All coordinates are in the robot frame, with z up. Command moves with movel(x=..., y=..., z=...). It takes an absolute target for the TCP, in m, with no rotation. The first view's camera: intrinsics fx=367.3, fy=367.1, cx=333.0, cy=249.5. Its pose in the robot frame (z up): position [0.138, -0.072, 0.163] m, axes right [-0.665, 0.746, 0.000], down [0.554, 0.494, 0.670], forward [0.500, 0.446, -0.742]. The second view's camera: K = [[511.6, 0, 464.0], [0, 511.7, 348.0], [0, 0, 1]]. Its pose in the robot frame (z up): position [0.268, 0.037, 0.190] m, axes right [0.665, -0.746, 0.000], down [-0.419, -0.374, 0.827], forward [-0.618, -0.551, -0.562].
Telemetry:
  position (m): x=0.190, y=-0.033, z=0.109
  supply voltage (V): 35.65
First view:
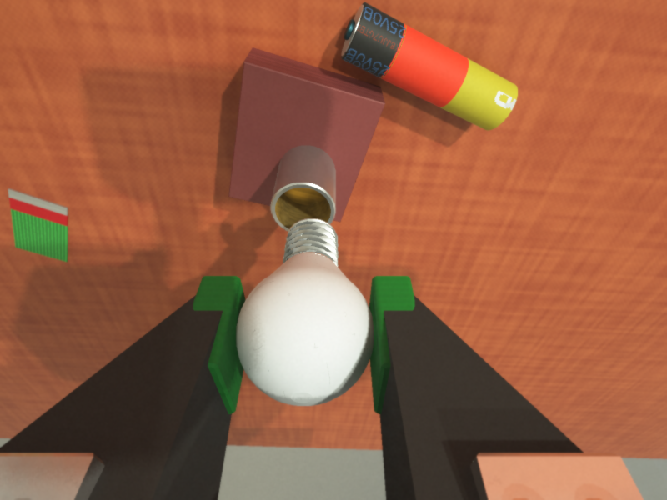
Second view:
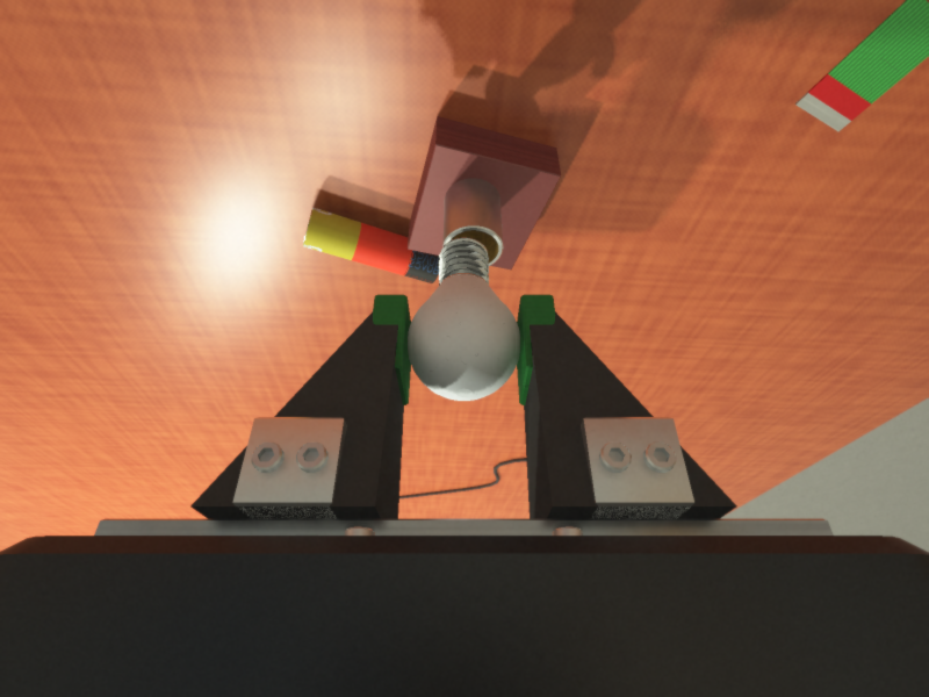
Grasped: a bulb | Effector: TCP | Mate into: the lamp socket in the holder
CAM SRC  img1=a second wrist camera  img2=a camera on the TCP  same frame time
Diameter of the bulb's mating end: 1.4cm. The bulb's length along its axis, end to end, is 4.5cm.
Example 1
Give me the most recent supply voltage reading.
35.65 V
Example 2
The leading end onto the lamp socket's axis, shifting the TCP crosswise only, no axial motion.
movel(x=0.189, y=-0.038, z=0.109)
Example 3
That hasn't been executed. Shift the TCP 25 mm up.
movel(x=0.190, y=-0.033, z=0.134)
